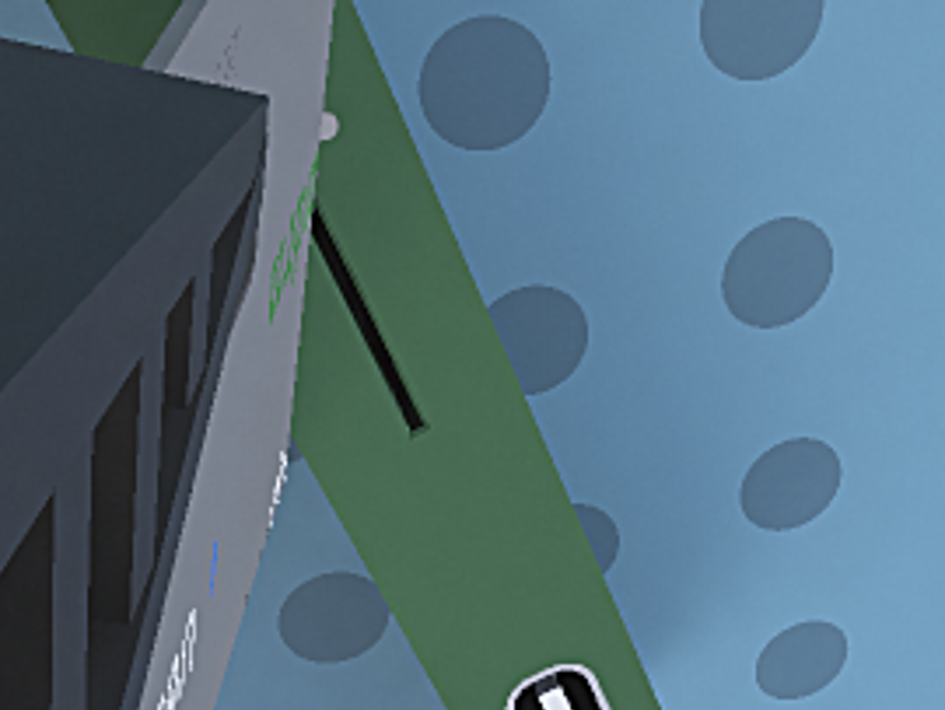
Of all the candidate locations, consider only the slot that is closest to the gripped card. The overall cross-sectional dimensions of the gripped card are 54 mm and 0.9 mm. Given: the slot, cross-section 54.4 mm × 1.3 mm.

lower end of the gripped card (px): (311, 159)
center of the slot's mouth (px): (276, 146)
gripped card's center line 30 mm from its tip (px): (239, 344)
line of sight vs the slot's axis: 25°
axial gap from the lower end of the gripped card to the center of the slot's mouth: 1.5 mm
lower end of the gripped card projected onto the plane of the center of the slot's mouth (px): (307, 150)
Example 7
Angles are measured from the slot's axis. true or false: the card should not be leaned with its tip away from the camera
true
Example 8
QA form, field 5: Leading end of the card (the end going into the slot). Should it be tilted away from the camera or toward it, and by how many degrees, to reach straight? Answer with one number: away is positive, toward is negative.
-10°
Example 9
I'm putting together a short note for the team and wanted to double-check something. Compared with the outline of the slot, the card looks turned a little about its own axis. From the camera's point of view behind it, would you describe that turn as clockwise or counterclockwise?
Clockwise
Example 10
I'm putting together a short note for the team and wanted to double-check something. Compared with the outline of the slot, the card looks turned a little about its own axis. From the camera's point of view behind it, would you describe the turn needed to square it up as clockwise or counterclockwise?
Counterclockwise
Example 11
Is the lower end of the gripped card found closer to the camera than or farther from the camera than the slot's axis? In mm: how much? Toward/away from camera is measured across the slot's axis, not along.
farther, 1.2 mm
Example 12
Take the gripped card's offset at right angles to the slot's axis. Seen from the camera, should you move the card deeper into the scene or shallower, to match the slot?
Shallower
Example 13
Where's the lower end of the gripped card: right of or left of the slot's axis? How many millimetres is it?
right, 2.0 mm
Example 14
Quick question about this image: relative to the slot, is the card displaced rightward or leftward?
It's displaced rightward.
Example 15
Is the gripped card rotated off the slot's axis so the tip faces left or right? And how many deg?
right, 17°
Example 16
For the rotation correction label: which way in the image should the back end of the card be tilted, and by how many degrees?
Right, 17°
